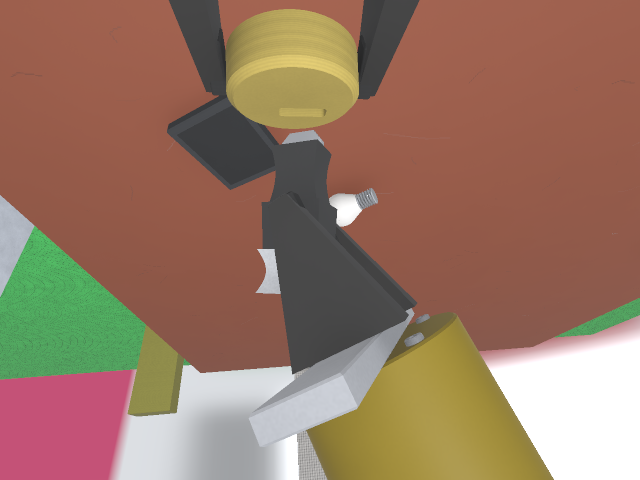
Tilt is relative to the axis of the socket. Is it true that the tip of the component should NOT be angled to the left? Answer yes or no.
no

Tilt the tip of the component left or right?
Left

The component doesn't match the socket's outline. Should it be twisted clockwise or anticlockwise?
clockwise

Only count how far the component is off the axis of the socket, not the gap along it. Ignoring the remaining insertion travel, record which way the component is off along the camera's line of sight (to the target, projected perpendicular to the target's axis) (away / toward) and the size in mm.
Toward, 1.7 mm

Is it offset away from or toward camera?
Toward

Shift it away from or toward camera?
Away
